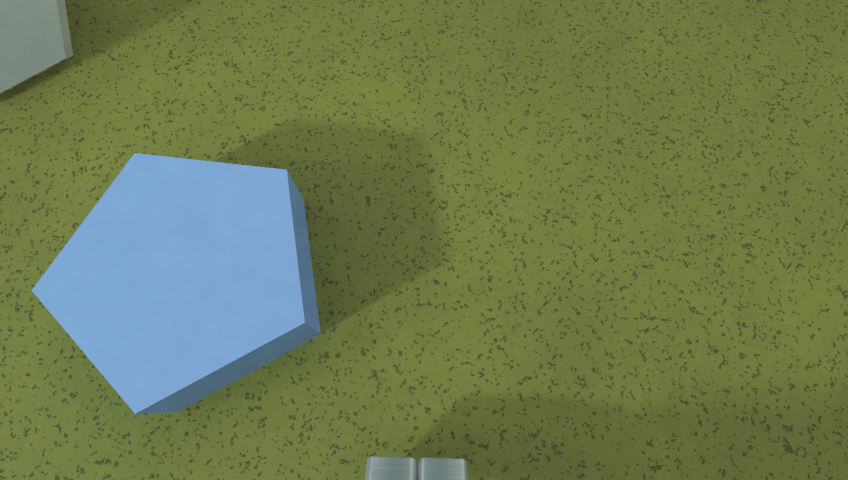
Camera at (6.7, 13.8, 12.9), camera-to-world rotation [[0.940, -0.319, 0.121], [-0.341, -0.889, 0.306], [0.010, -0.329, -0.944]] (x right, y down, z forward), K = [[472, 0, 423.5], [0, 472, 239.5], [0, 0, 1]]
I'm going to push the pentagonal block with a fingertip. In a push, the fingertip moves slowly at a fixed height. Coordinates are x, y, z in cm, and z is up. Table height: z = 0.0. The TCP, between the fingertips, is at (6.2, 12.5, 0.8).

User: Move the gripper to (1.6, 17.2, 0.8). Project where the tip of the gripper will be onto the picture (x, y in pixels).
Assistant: (181, 343)

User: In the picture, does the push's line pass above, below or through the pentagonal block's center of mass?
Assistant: Below it

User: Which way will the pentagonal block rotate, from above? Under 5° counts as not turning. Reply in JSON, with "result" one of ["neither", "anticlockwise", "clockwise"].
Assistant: {"result": "clockwise"}
